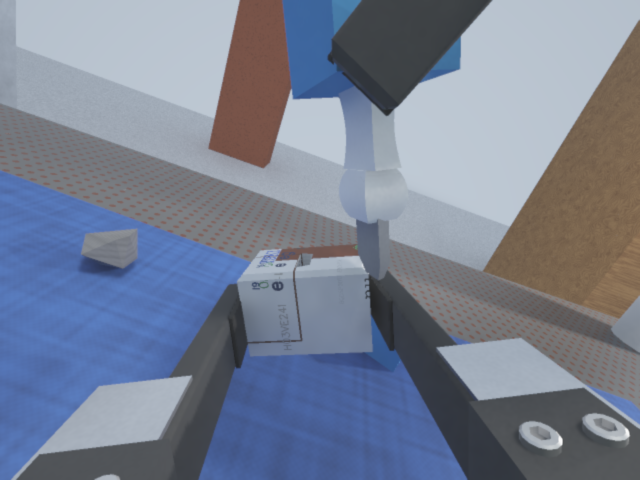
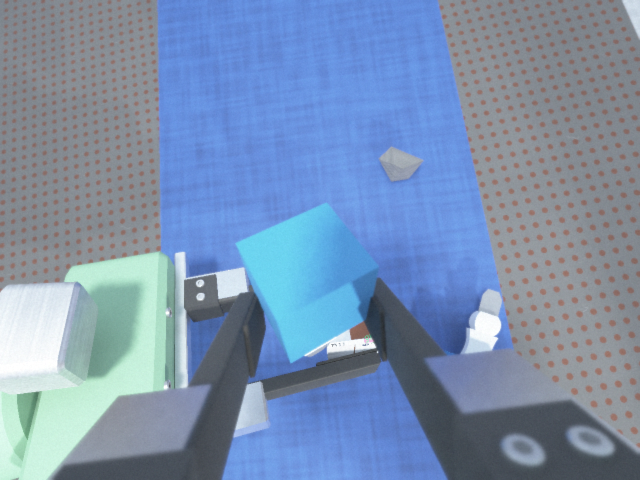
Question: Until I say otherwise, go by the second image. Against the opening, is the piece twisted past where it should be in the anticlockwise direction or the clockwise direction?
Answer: anticlockwise
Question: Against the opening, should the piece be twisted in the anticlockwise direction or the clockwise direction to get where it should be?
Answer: clockwise
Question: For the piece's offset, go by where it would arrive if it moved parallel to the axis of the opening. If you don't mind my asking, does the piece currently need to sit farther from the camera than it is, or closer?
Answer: farther
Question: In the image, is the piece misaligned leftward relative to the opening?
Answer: Yes
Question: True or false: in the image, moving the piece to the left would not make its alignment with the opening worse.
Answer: False
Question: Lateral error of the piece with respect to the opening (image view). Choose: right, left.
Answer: Left
